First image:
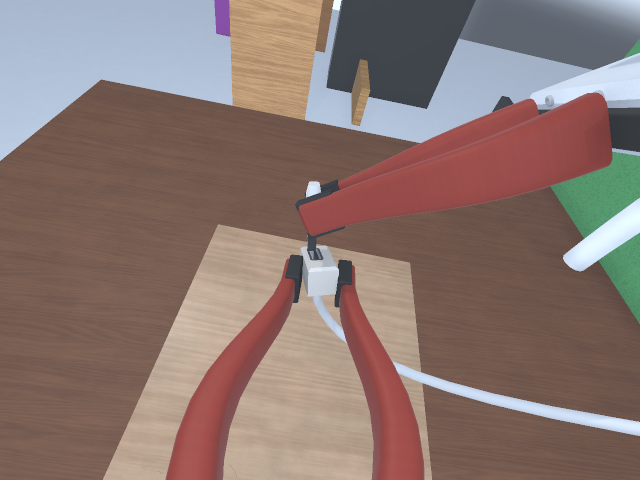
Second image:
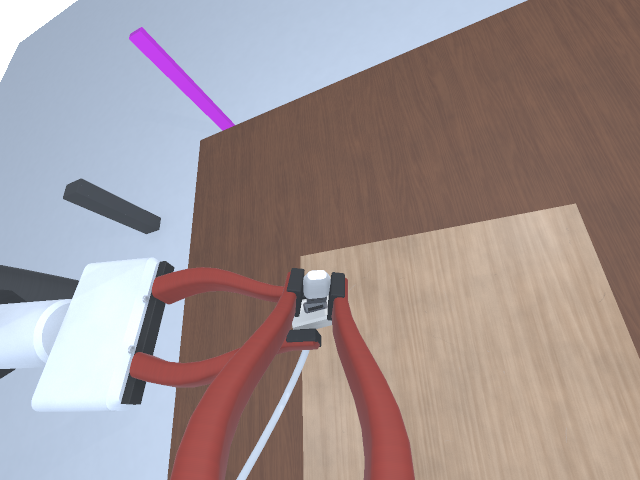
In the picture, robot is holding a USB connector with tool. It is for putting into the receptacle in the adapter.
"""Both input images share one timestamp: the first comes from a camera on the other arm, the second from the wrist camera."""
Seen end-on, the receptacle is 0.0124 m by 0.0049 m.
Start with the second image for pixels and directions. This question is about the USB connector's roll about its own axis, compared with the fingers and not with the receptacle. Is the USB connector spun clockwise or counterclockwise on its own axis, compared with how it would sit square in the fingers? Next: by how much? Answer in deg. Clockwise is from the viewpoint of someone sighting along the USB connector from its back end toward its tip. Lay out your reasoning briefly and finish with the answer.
Across its tip, its midline runs from (306, 300) to (326, 298)
Square in the fingers, that would run from (306, 298) to (326, 300)
So it's rolled about 12° counterclockwise
=> 12° counterclockwise
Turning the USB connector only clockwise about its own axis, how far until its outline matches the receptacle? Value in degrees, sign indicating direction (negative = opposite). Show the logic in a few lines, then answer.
Across its tip, its midline runs from (306, 300) to (326, 298)
Matched to the receptacle, that would run from (306, 302) to (325, 297)
So it's rolled about 9° clockwise
=> -9
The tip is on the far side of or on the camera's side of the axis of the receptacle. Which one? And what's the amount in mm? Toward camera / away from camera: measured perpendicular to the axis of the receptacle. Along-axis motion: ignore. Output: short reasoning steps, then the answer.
The second image: tip at (316, 299), receptacle at (315, 305)
The first image: tip at (311, 246), receptacle at (314, 253)
Let g be the gap along the axis, d the offset away from the second image's camera, and s the offset to the right in the second image
s ≈ 0.7 mm
In the second image it looks 3.3 mm out along the axis: 0.36 g + 0.93 d = 3.3
In the first image it looks 3.9 mm out along the axis: 0.89 g + 0.02 d + 0.46 s = 3.9
Solving: g = 4.0 mm, d = 2.0 mm
=> 2.0 mm to the far side
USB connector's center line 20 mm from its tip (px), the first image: (313, 211)
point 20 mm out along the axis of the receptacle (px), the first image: (316, 219)
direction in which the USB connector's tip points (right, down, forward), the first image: [-0.05, 0.91, 0.40]
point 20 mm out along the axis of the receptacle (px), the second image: (315, 292)
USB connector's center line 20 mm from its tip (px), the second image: (316, 286)
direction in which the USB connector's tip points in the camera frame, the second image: [-0.02, 0.53, 0.85]
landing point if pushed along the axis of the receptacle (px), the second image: (316, 302)
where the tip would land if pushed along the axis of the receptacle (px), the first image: (311, 253)
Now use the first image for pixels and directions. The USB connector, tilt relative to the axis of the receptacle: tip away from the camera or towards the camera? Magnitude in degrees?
1° towards
